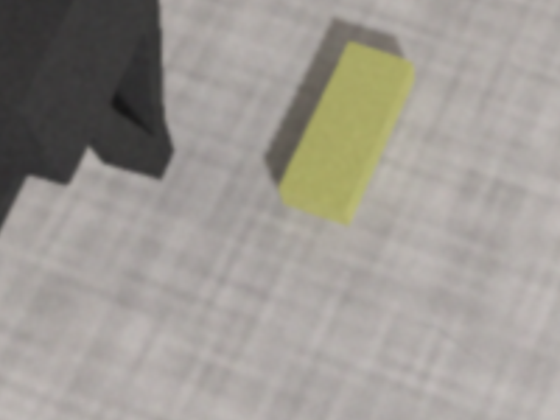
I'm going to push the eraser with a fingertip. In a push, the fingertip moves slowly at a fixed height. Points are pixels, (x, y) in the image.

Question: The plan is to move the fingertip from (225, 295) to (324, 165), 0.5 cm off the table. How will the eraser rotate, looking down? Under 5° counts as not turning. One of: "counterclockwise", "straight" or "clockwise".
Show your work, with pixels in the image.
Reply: In the image, it goes mostly up.
The center of mass is at (348, 132).
The push's line passes through the center of mass.
Pushing up, through the center of mass, slides it with almost no turn.
Answer: straight
